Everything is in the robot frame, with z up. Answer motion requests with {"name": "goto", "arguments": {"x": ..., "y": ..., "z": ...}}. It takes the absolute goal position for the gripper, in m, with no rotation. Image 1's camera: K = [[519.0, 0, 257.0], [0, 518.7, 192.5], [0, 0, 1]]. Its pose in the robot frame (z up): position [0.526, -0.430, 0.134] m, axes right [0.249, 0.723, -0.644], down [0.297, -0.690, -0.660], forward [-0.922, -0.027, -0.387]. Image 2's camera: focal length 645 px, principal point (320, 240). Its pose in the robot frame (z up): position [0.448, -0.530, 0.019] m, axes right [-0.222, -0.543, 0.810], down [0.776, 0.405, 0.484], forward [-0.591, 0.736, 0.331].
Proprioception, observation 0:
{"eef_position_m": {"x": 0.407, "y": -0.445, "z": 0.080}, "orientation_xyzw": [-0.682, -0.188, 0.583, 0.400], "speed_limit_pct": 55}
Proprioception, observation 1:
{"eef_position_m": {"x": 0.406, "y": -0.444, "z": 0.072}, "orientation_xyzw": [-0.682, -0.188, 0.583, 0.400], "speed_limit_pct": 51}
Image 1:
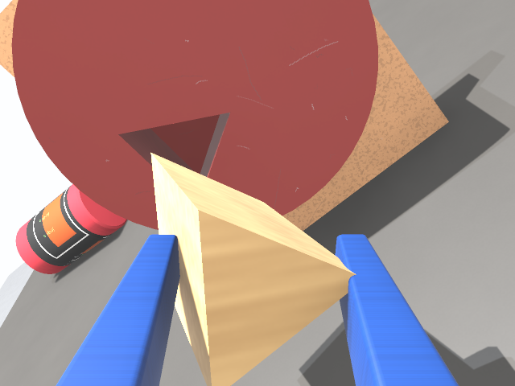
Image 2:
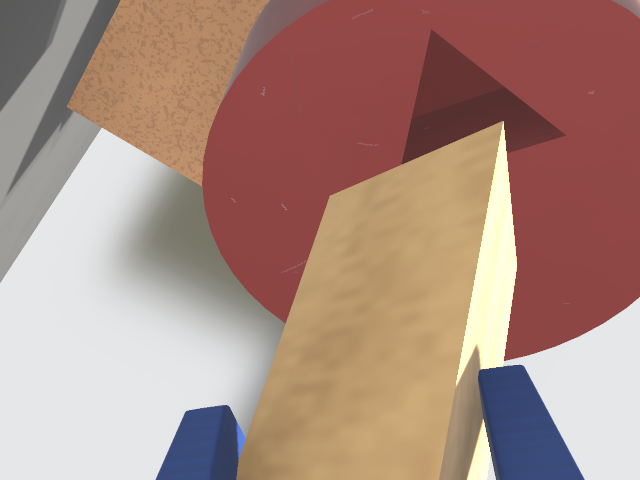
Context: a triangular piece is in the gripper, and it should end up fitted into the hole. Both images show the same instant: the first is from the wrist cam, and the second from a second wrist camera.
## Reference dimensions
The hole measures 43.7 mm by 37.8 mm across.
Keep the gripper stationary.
{"name": "goto", "arguments": {"x": 0.406, "y": -0.444, "z": 0.072}}
